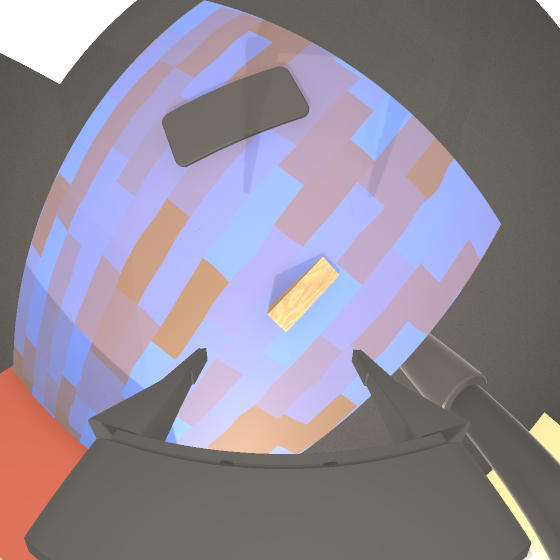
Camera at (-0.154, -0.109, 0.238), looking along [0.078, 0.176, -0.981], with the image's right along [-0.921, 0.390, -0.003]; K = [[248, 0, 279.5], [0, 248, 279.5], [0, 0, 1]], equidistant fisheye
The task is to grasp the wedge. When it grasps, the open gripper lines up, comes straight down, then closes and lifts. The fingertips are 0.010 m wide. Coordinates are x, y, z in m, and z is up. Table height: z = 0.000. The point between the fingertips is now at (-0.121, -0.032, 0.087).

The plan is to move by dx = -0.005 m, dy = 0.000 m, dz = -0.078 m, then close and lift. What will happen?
It slips out as the fingers close.

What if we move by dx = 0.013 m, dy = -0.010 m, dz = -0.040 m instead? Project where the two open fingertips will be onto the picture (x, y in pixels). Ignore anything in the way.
(201, 327) and (321, 329)

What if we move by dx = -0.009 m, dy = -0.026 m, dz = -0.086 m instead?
(227, 288) and (329, 289)

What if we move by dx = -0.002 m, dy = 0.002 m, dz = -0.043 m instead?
(223, 332) and (342, 333)

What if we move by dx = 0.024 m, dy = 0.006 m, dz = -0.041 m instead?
(200, 346) and (316, 348)
